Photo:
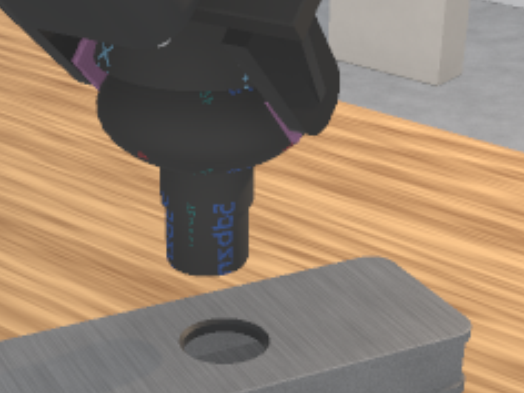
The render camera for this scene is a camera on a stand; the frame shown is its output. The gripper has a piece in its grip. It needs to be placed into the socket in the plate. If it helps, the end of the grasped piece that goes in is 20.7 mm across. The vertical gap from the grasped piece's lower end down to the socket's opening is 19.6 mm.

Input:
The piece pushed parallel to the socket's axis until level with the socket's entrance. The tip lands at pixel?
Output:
(207, 326)
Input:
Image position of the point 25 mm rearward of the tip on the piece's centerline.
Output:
(206, 165)
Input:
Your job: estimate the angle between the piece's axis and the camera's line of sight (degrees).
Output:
63
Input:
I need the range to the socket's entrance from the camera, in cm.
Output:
33.9 cm
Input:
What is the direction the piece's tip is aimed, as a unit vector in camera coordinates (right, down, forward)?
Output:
[0.02, 0.82, 0.57]
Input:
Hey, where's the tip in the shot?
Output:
(207, 258)
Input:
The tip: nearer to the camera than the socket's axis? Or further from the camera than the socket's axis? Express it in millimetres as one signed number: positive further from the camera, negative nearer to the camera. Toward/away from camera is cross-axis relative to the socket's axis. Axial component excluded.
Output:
7.1
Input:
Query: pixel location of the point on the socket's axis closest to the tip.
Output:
(224, 271)
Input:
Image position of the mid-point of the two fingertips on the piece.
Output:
(212, 89)
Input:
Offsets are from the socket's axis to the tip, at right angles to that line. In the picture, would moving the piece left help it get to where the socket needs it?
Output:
No
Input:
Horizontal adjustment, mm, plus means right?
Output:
4.2 mm
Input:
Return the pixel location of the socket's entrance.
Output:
(224, 340)
